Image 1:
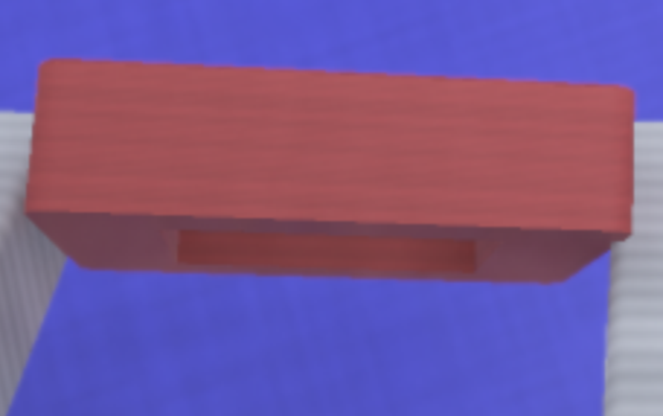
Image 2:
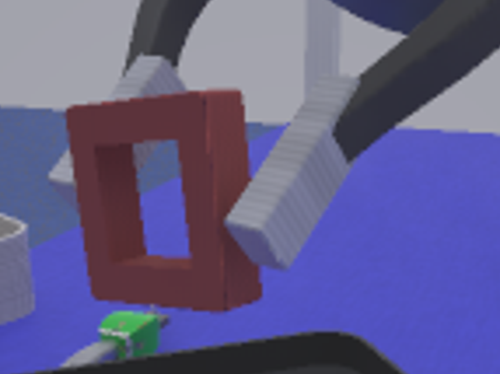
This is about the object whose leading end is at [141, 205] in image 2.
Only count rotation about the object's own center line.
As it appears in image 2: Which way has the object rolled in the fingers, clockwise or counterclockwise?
counterclockwise
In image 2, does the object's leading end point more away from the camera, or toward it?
toward
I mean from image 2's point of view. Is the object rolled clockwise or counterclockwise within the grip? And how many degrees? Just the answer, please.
counterclockwise, 10°
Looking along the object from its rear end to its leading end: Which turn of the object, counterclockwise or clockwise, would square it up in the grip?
counterclockwise
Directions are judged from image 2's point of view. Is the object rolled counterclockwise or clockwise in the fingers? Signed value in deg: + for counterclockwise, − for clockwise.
10
